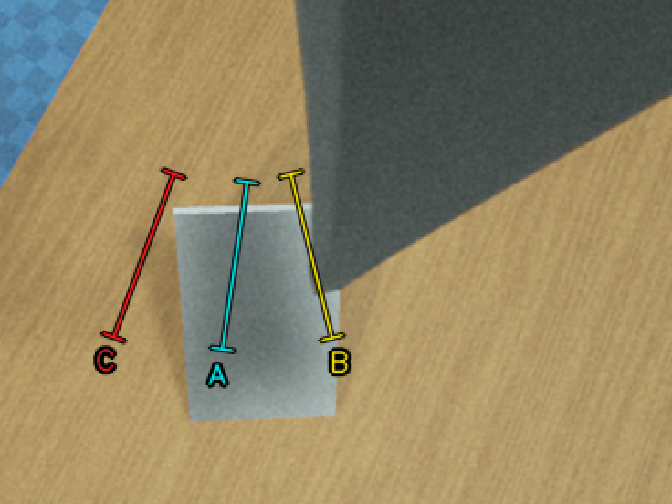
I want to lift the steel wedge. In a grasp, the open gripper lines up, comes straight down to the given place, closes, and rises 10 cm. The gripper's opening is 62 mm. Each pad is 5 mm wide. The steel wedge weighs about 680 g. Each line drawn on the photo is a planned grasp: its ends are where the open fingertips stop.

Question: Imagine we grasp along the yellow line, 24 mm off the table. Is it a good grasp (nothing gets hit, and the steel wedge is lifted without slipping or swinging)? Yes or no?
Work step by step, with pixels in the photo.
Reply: Open fingertips: (290, 174) and (332, 338)
Way in: clear.
The fingers overlap it by 18 mm from their tips.
They meet a corner or a slope.
That's too steep for friction to hold.
Answer: No
